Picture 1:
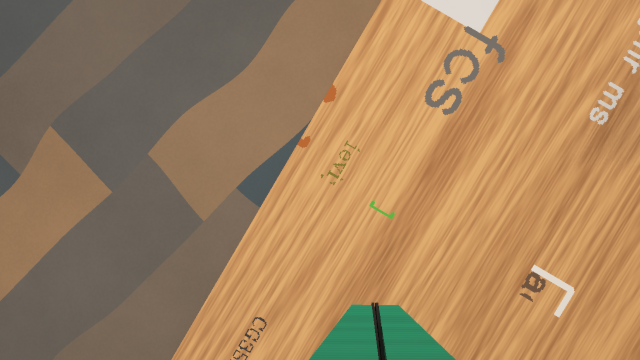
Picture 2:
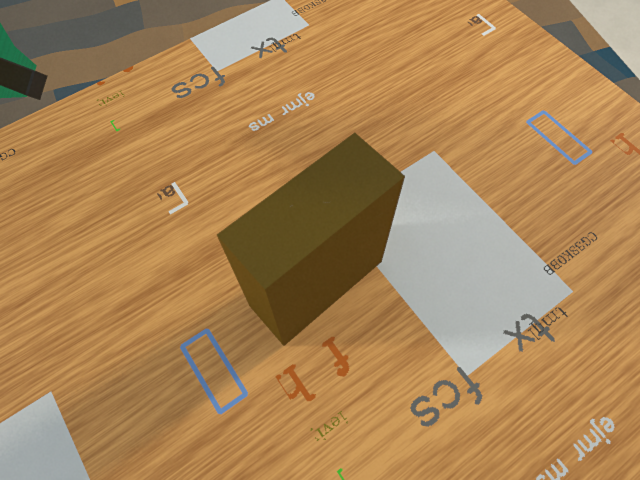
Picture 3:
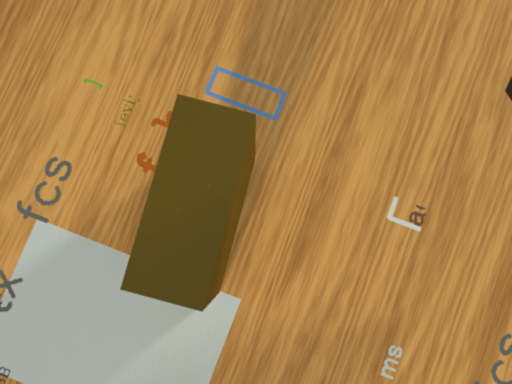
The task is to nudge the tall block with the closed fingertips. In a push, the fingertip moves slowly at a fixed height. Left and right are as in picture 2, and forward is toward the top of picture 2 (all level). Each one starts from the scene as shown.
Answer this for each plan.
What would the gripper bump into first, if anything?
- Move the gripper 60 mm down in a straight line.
The table
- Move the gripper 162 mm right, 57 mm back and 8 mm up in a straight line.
The tall block
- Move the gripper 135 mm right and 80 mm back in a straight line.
The tall block
